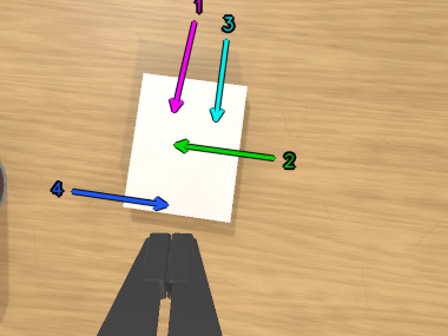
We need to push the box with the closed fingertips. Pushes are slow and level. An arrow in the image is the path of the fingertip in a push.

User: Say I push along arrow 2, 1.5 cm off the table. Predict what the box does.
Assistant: It slides along with almost no turn.
